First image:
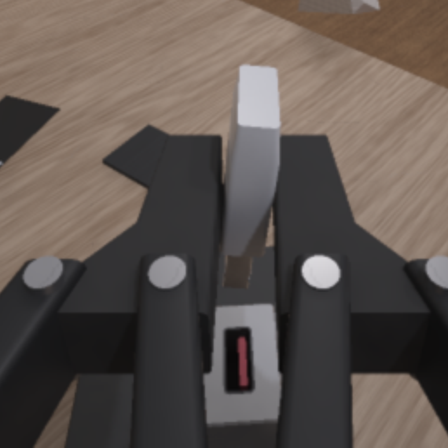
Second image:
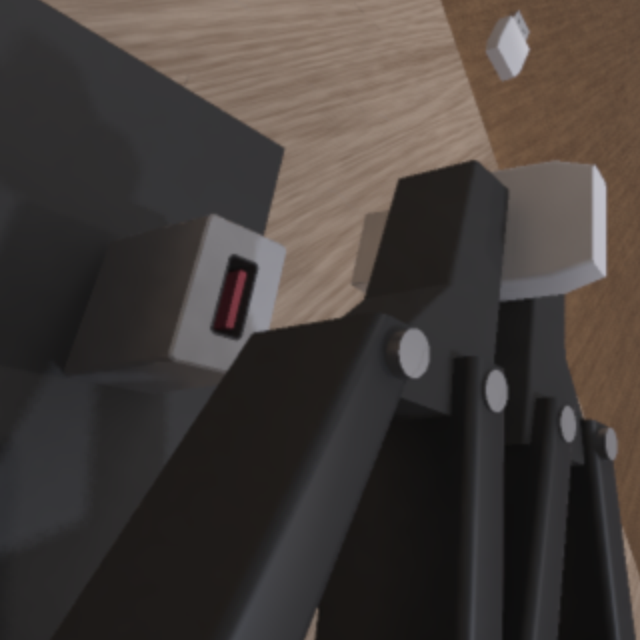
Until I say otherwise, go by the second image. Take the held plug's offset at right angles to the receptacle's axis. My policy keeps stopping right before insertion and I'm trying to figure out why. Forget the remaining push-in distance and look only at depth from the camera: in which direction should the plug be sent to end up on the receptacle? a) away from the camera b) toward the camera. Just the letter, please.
b

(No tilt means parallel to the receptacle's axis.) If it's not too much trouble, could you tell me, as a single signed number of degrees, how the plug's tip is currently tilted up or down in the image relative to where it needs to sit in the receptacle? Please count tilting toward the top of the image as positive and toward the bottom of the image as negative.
+3°

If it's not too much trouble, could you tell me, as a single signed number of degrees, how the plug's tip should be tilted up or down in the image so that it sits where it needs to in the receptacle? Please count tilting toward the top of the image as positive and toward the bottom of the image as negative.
-3°

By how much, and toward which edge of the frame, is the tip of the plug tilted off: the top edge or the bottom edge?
3° toward the top edge

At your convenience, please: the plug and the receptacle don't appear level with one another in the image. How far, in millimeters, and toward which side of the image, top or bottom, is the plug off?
Toward the top, 2.5 mm

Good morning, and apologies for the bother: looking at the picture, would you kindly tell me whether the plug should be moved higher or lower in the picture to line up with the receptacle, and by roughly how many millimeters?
Lower, by 2.5 mm

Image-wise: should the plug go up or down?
Down

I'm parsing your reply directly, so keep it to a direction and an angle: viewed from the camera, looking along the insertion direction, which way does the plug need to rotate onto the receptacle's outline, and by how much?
counterclockwise 3°

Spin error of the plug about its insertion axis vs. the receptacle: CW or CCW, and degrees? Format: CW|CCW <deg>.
CW 3

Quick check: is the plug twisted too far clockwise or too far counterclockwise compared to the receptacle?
clockwise

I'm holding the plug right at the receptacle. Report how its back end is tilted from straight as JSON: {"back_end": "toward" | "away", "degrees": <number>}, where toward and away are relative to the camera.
{"back_end": "away", "degrees": 5}

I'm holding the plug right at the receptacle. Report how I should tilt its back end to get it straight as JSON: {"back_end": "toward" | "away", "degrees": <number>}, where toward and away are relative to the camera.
{"back_end": "toward", "degrees": 5}
